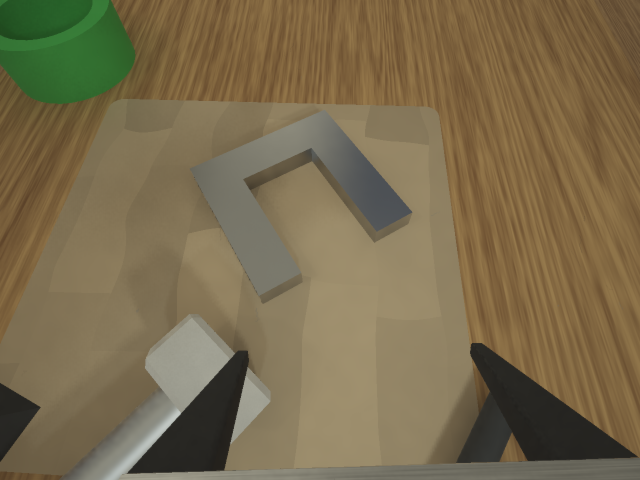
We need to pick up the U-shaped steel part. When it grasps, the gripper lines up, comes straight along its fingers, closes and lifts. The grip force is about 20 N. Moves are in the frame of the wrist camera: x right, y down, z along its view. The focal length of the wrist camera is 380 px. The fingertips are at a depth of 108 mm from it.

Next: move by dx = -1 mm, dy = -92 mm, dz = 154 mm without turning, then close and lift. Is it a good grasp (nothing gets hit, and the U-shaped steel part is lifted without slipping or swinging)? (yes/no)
no

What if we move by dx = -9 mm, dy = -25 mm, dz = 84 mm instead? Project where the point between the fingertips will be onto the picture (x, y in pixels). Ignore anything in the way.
[324, 252]

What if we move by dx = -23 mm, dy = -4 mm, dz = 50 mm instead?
[290, 307]

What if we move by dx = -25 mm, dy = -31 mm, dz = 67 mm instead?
[289, 241]
